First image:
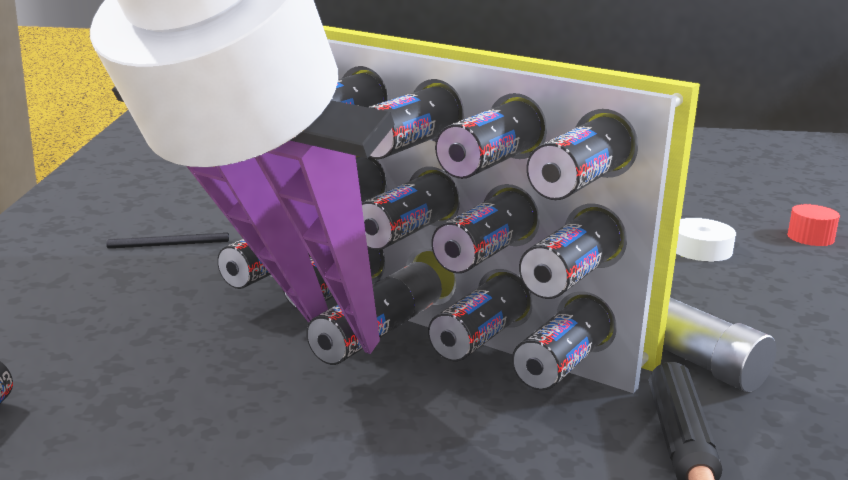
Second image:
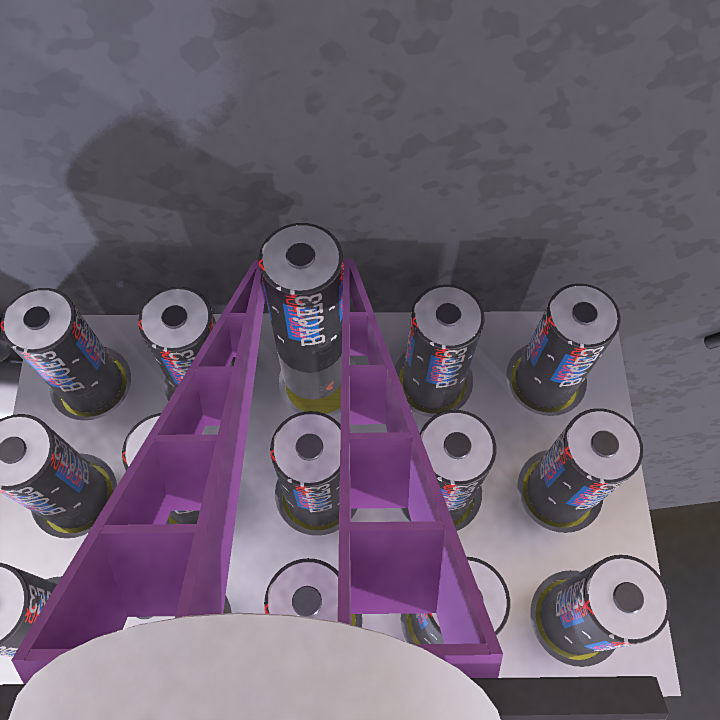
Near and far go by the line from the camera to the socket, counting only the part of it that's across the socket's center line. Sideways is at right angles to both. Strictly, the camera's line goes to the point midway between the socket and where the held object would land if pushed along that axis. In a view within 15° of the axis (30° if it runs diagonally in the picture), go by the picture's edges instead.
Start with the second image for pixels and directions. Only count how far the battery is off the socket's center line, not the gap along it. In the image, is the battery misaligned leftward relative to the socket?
Yes
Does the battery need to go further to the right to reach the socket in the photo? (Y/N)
Y
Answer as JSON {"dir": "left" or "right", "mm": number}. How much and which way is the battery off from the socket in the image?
{"dir": "left", "mm": 1.4}
